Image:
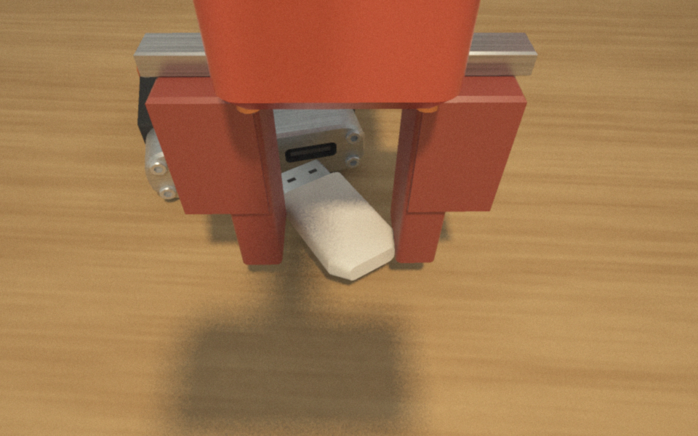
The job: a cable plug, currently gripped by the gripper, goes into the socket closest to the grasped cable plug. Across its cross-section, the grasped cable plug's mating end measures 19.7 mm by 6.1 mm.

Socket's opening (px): [311, 152]
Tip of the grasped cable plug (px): [295, 173]
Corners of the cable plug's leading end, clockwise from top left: [270, 177], [318, 157], [319, 170], [272, 189]
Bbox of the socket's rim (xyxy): [284, 141, 336, 163]
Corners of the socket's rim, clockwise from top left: [284, 149], [336, 141], [336, 155], [286, 163]
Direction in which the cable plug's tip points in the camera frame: [-0.54, -0.62, 0.57]
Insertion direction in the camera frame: [-0.26, -0.72, 0.65]
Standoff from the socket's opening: 11.6 mm
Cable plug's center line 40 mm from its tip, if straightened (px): [319, 257]
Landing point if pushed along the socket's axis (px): [290, 153]
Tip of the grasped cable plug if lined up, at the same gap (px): [317, 172]
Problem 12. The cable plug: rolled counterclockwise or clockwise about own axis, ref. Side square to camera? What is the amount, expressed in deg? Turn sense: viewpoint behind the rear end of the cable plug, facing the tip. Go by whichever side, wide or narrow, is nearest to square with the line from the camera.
Clockwise, 25°
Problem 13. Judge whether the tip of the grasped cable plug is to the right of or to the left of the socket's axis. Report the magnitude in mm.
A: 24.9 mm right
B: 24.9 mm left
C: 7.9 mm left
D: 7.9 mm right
C
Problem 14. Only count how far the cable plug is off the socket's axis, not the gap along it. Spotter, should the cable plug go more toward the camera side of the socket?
No
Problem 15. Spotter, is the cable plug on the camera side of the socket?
Yes
